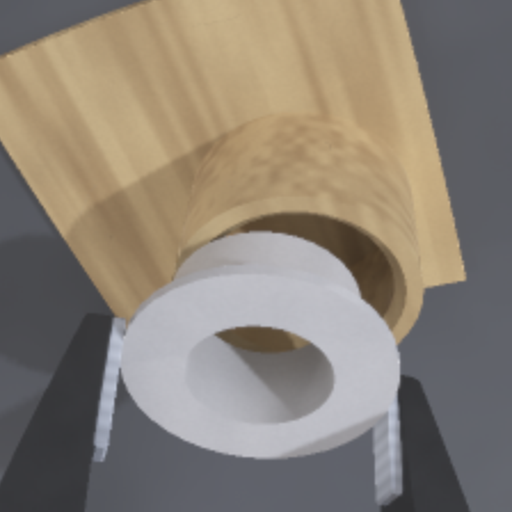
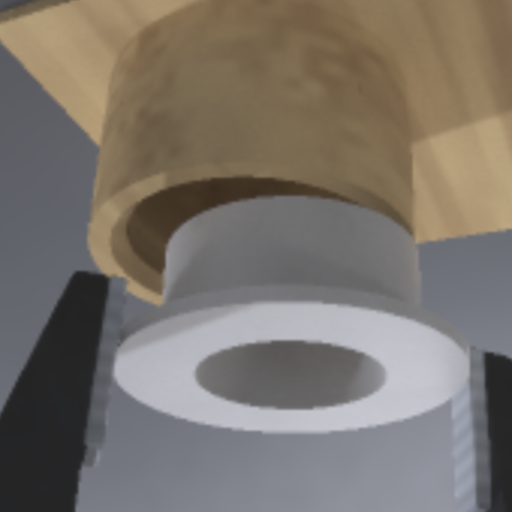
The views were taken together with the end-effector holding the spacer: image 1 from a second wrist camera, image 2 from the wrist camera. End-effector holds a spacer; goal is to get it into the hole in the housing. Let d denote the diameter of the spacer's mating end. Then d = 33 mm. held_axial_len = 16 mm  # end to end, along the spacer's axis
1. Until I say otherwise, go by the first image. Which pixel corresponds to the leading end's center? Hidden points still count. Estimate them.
(265, 306)
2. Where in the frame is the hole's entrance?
(297, 296)
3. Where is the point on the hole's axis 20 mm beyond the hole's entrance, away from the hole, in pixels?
(293, 387)
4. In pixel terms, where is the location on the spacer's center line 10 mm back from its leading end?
(261, 349)
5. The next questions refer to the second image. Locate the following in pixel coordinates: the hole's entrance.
(251, 253)
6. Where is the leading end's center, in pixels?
(292, 261)
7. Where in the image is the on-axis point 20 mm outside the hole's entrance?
(245, 395)
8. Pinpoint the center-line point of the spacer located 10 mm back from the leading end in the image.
(291, 331)
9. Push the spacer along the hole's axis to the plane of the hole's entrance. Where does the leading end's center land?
(292, 249)
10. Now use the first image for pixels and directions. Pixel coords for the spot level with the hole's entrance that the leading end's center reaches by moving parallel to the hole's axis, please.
(265, 299)
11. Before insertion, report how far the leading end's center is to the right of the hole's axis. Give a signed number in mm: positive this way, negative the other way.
-5.5
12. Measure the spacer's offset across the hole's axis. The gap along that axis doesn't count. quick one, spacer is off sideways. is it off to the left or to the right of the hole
to the left
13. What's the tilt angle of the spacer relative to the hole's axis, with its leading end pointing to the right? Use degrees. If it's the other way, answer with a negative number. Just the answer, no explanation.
0
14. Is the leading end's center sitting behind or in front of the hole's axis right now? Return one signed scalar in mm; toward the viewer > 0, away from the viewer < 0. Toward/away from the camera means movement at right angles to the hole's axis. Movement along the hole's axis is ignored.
-1.2
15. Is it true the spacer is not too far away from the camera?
No
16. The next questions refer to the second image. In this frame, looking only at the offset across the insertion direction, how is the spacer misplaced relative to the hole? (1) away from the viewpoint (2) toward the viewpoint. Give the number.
2
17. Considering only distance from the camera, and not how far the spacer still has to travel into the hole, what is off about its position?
It is too close to the camera
